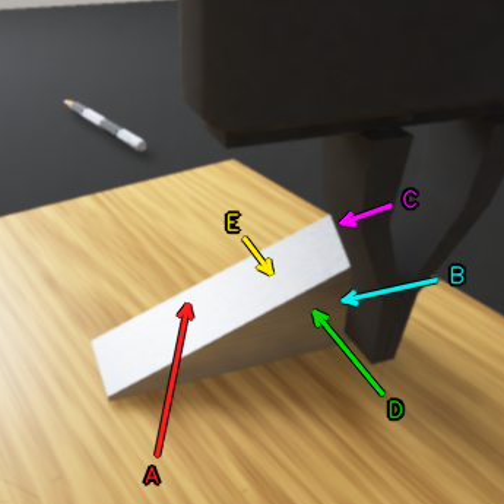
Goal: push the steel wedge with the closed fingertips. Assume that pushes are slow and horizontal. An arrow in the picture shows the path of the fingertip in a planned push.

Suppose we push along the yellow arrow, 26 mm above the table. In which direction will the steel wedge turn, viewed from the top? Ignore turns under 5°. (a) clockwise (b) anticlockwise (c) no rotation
c
